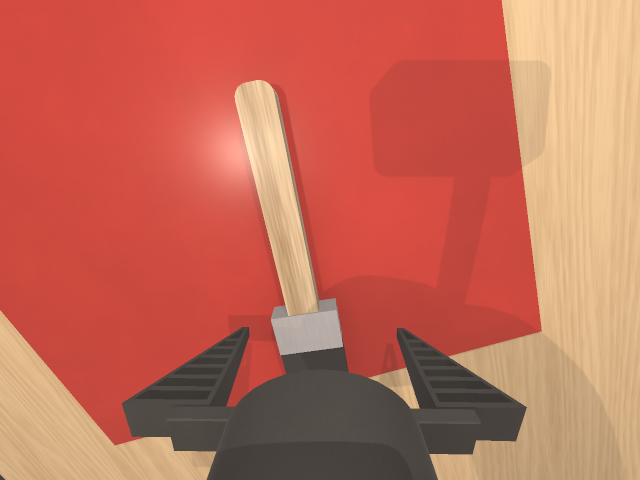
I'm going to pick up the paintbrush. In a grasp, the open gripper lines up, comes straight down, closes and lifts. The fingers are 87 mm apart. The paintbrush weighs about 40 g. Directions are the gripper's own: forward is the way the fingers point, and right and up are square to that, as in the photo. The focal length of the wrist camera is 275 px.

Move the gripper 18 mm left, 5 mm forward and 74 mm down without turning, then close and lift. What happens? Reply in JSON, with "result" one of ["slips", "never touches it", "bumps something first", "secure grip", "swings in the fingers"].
{"result": "never touches it"}
